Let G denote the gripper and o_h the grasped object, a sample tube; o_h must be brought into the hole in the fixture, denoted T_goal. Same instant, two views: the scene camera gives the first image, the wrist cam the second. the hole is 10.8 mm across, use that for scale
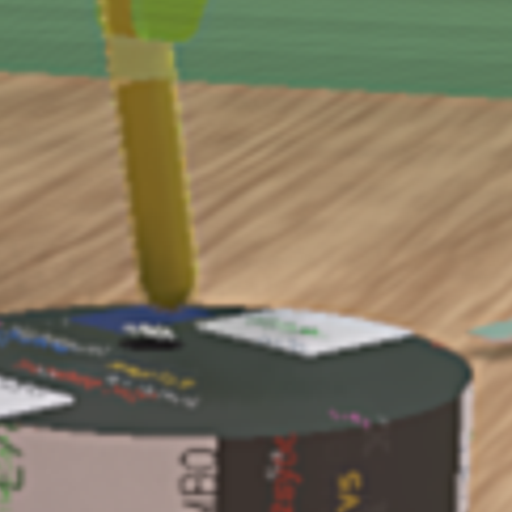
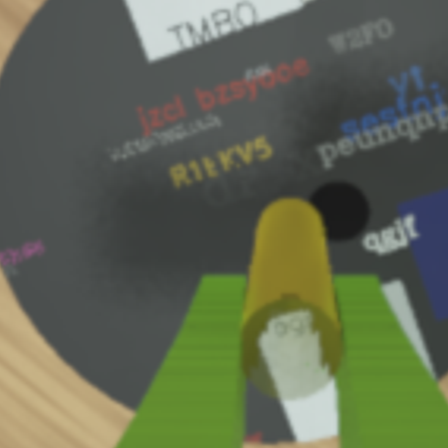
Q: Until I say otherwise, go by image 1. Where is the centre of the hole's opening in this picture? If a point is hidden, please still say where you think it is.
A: (150, 344)

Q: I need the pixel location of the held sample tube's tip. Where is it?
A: (171, 312)

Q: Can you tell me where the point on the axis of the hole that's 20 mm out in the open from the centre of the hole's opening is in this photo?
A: (154, 222)

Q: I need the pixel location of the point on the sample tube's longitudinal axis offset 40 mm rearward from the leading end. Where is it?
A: (140, 63)

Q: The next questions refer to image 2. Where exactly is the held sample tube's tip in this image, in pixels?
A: (290, 224)

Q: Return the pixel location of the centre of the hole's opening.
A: (338, 211)

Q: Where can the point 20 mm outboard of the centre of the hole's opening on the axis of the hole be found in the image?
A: (334, 251)

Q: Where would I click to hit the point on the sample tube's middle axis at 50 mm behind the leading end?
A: (290, 306)

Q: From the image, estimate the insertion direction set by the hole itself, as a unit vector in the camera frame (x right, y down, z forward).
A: [0.09, -0.22, 0.97]

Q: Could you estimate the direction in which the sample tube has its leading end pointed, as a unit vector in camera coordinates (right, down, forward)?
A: [0.02, -0.10, 0.99]

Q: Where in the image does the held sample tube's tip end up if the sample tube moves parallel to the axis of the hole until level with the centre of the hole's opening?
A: (293, 212)

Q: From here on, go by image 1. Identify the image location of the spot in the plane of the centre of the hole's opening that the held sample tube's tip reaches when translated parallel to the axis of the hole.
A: (170, 354)

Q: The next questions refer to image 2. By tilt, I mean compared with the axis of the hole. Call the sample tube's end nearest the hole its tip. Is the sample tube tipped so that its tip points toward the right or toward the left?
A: Its tip points toward the left.

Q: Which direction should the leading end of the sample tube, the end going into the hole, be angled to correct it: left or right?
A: right

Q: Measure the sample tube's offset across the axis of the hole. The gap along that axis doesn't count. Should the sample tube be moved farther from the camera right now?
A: No

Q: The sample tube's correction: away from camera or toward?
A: Toward the camera.

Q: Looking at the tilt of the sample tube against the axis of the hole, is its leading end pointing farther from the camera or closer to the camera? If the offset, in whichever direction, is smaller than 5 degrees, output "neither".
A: Farther

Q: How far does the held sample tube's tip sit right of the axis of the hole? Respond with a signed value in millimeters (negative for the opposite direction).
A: -7
